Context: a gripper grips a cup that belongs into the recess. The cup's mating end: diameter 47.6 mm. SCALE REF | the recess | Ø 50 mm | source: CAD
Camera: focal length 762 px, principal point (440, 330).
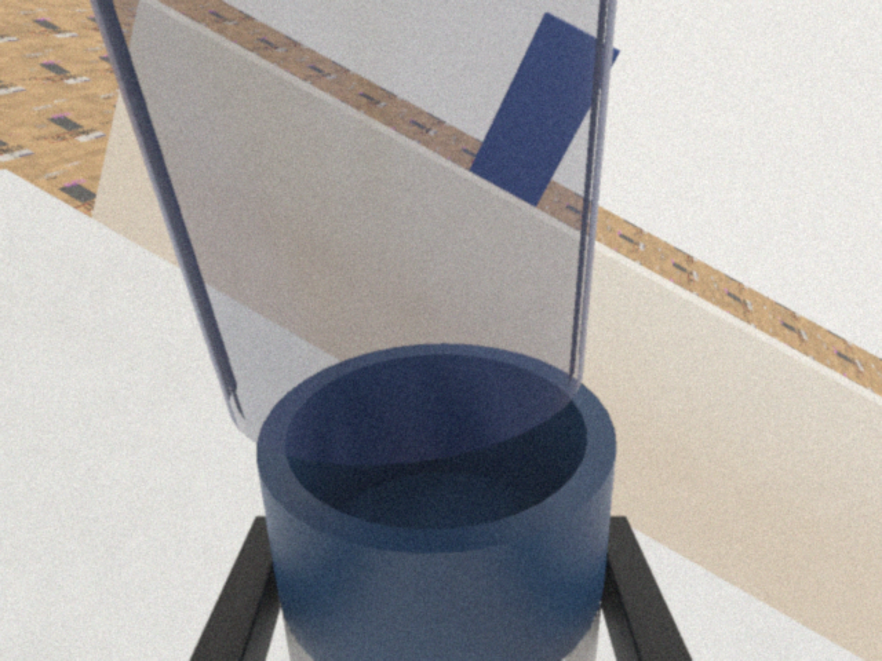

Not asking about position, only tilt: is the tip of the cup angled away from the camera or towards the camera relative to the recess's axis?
Towards

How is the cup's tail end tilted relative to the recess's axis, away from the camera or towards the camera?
Away

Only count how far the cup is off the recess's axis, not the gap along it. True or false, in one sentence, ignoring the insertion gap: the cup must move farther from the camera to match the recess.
True, it must move farther from the camera.

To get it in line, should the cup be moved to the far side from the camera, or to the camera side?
To the far side from the camera, 16 mm.

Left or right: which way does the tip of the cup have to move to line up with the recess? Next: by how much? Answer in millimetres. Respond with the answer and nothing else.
Right, 4 mm

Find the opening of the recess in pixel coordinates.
(436, 426)

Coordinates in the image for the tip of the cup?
(406, 373)

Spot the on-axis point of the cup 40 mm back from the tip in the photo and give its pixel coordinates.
(370, 64)

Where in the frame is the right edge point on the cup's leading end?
(579, 356)

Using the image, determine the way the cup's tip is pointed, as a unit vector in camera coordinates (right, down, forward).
[0.09, 0.93, 0.35]

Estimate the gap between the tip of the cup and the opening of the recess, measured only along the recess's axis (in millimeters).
20 mm

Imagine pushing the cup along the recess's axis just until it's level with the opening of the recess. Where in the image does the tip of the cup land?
(412, 489)
